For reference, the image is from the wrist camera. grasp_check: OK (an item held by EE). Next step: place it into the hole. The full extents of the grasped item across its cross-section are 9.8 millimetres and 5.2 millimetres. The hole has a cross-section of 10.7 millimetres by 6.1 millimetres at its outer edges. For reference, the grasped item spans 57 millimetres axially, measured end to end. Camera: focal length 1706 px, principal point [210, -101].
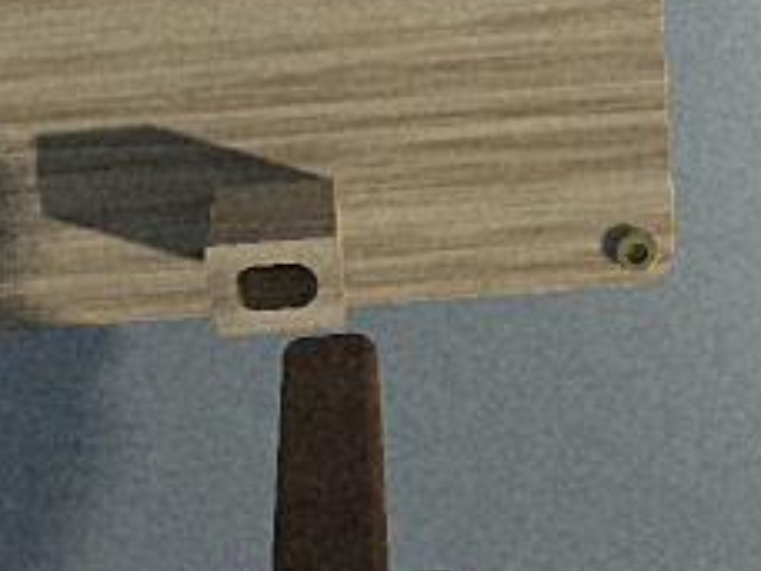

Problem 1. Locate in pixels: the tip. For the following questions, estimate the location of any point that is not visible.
[330, 354]

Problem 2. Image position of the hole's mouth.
[275, 287]

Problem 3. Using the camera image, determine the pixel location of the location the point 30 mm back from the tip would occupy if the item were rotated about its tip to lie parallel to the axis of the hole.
[333, 518]

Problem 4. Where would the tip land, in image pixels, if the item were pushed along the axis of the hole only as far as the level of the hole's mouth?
[327, 216]

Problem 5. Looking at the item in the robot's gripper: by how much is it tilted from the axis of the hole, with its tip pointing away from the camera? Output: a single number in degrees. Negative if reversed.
-2.9

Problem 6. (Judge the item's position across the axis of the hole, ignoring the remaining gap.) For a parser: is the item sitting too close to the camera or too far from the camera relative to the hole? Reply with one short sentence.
It is too close to the camera.

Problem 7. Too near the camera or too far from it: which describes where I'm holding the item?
Too near the camera.
